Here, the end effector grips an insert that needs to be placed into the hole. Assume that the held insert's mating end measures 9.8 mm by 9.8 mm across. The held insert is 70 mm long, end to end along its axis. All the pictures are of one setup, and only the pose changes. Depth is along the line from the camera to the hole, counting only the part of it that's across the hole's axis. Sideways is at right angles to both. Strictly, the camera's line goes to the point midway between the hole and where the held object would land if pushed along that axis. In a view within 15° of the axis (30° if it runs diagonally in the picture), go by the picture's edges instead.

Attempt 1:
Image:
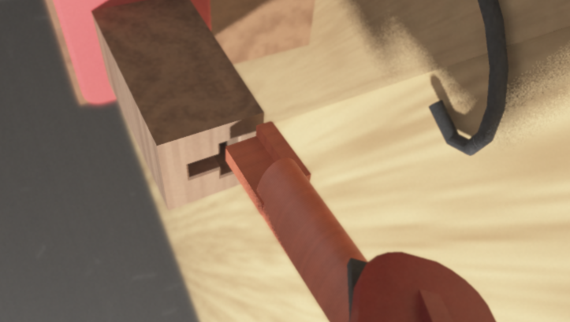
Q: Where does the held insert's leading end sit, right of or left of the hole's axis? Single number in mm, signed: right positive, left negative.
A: +7.5
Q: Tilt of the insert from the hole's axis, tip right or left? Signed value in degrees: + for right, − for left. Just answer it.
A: -2
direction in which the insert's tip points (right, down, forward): [-0.53, -0.69, 0.49]
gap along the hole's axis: 3.1 mm

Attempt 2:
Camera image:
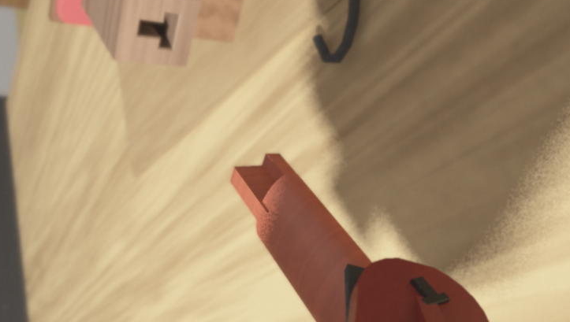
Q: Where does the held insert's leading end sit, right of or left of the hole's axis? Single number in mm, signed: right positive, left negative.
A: -2.2
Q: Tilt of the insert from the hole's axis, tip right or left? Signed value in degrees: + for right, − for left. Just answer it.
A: 0
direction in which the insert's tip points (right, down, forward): [-0.53, -0.56, 0.64]
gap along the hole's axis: 66.3 mm

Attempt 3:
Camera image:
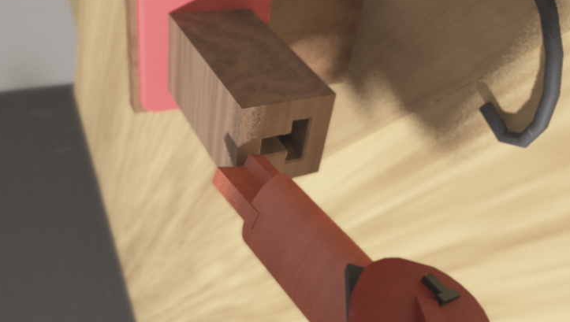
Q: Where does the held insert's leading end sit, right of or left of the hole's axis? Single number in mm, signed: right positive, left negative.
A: -11.9
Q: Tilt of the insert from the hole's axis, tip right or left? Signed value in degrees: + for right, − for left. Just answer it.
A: -6
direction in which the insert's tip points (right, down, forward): [-0.61, -0.55, 0.57]
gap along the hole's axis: 1.4 mm

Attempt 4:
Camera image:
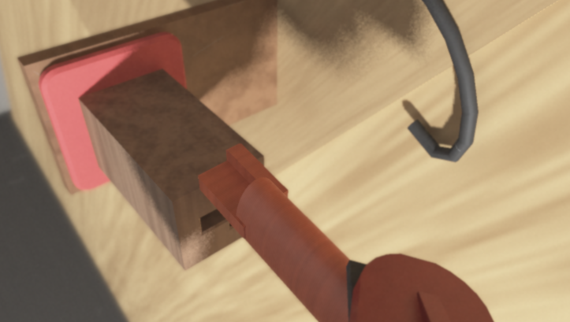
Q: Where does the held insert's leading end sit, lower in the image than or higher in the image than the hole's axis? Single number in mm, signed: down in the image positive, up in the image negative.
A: -5.6
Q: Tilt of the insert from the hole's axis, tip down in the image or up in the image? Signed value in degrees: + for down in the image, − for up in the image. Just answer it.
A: -2
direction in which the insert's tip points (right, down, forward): [-0.66, -0.59, 0.47]
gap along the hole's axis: 0.5 mm

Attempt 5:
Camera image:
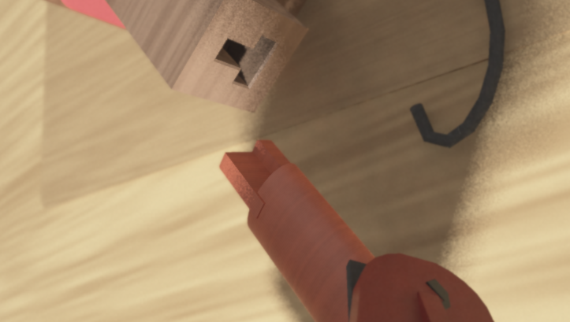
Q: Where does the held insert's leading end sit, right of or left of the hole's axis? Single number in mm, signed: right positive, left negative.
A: -13.0
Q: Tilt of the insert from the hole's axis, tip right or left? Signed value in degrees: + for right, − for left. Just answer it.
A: 0
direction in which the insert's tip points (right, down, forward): [-0.57, -0.62, 0.54]
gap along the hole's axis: 10.2 mm

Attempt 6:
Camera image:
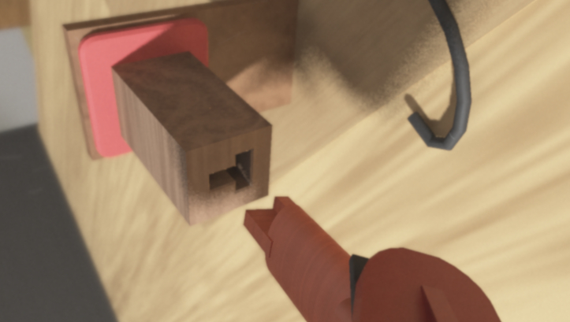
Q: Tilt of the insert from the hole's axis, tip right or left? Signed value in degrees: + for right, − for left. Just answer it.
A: +1
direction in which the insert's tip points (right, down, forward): [-0.48, -0.35, 0.81]
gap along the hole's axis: 11.5 mm

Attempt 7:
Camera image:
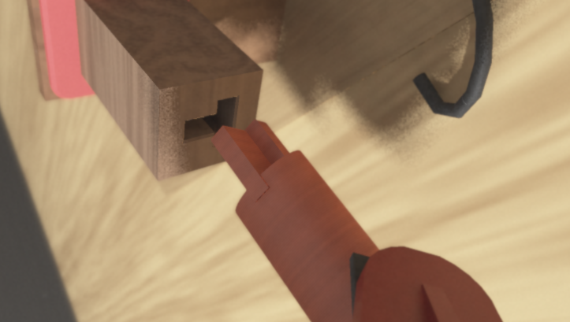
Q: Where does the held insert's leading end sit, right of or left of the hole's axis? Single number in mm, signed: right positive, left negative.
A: +1.9
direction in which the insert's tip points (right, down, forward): [-0.59, -0.72, 0.37]
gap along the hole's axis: 7.8 mm

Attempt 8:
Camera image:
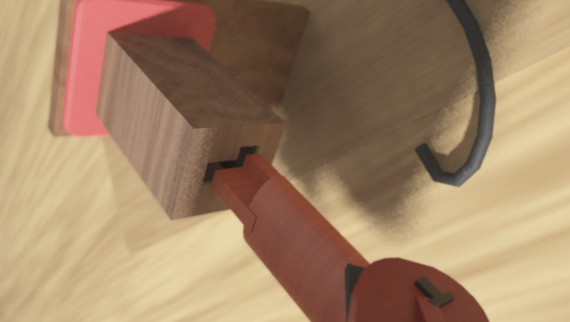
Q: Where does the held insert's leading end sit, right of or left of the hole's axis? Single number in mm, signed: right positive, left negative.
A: 0.0
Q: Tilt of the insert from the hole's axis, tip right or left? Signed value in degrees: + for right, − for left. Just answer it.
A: 0
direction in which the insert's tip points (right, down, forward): [-0.61, -0.55, 0.57]
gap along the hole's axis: 1.4 mm
